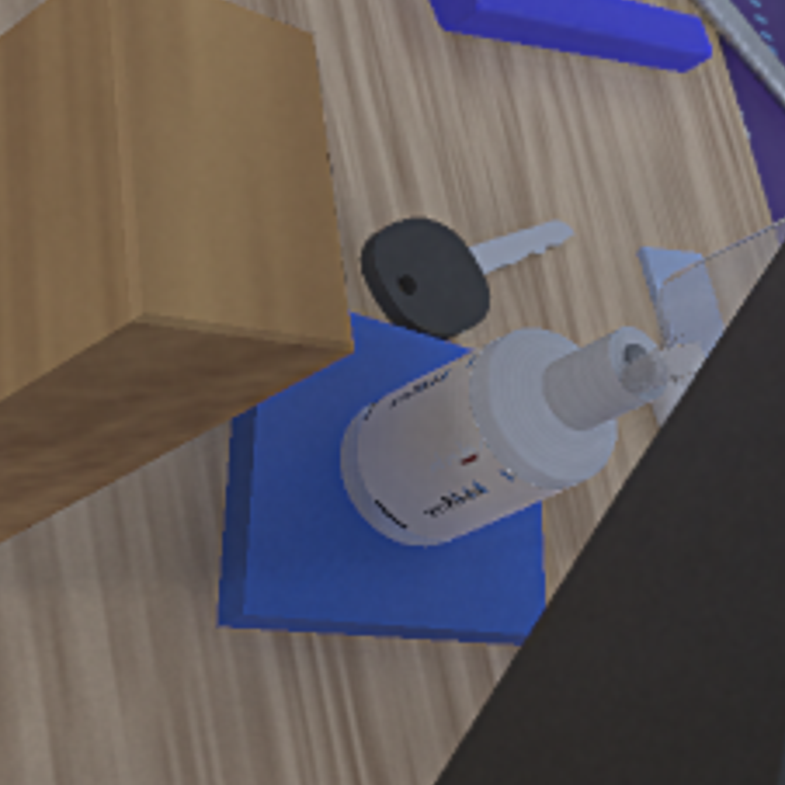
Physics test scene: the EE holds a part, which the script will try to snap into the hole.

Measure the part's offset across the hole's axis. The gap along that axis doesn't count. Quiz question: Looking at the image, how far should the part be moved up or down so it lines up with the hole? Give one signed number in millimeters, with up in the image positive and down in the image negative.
+2 mm
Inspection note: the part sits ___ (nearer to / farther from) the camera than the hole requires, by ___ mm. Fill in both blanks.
Nearer to, 4 mm
